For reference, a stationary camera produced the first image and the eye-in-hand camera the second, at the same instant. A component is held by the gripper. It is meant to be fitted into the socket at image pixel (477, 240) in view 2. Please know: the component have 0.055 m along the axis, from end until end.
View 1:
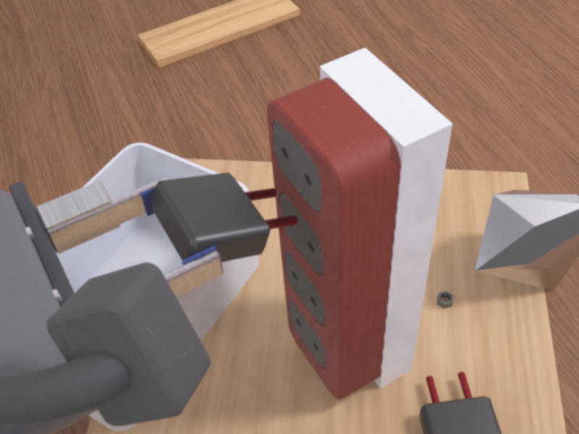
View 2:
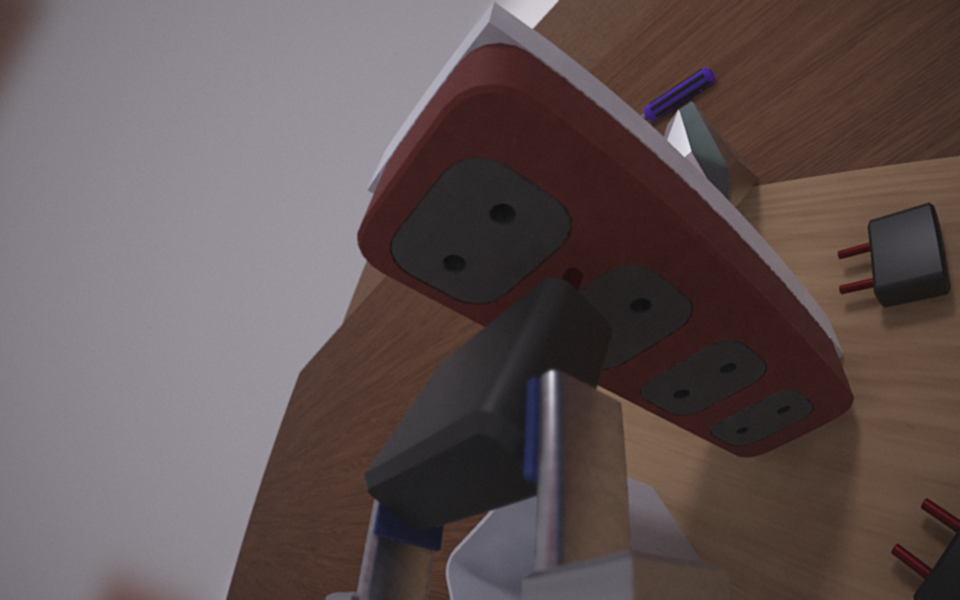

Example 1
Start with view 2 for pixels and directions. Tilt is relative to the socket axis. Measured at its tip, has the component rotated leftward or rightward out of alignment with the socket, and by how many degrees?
Rightward, 17°
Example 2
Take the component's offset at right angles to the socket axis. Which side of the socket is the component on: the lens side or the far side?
the far side
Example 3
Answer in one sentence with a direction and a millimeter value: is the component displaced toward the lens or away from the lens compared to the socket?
It is displaced 9 mm away from the lens.
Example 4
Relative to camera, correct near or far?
Near
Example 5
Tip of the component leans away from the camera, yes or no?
Yes
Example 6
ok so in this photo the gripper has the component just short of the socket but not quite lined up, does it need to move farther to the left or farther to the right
farther to the left
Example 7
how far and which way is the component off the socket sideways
16 mm right
